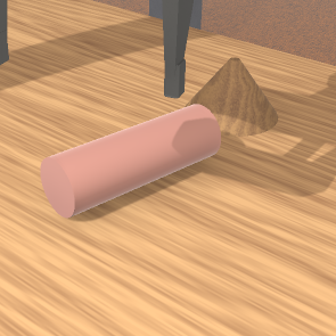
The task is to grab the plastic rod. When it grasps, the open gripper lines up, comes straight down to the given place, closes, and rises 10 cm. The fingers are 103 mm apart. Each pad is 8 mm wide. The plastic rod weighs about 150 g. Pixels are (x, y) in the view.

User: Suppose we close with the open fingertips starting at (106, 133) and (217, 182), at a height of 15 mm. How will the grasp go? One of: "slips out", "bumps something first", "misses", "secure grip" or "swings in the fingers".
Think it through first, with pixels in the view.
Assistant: Way in: clear.
The fingers overlap it by 27 mm from their tips.
Width at the pads: 42 mm
Once gripped, the pads press on it about 10° from head-on.
Weight: about 150 g
Center of mass: (135, 156), 19 mm horizontally from the middle of where it's gripped
The pads can hold that.
Answer: secure grip
